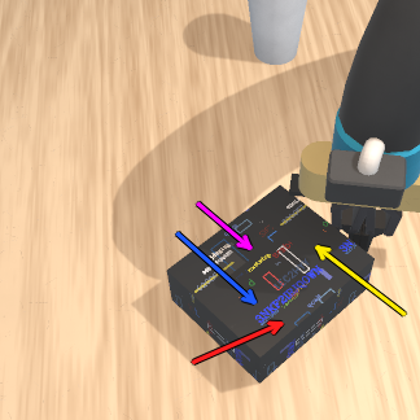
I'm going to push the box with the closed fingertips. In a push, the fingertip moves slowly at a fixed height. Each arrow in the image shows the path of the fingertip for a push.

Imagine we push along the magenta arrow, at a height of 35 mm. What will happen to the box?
It slides along with almost no turn.
